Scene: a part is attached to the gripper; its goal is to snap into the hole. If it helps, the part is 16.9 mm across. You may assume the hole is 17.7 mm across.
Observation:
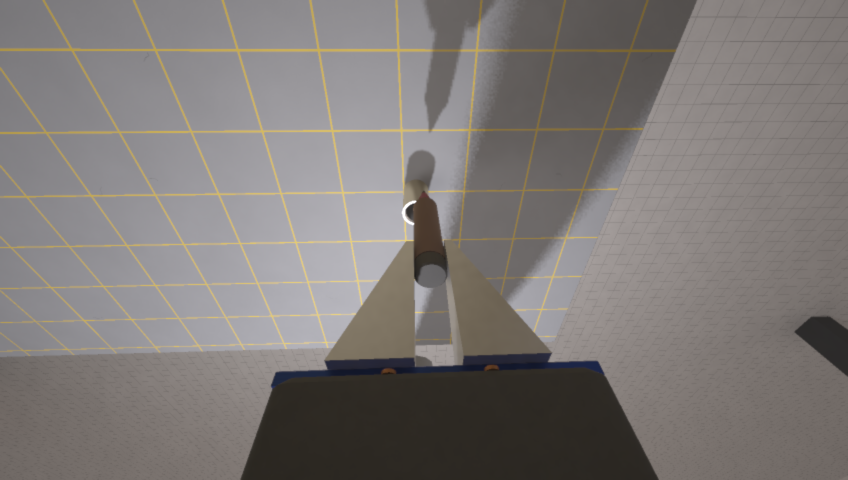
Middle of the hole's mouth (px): (416, 213)
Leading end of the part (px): (423, 191)
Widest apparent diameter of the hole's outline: 21 px
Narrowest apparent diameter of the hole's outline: 18 px
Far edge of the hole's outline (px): (417, 222)
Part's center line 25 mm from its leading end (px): (424, 205)
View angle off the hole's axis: 31°
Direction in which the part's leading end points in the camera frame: [-0.03, -0.54, 0.84]
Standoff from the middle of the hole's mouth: 0.0049 m
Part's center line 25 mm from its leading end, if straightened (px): (424, 207)
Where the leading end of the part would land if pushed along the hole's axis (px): (423, 188)

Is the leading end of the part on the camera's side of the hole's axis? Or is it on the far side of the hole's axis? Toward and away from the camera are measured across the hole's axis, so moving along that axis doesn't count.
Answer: Camera's side

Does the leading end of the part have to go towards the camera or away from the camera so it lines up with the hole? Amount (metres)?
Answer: 0.0226 m away

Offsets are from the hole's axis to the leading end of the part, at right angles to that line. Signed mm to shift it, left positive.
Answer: 6.7 mm

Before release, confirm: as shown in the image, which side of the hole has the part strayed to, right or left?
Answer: Right

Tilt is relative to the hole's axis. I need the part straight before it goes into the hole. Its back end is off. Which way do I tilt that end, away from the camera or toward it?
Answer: Away from the camera.
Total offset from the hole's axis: 0.0236 m
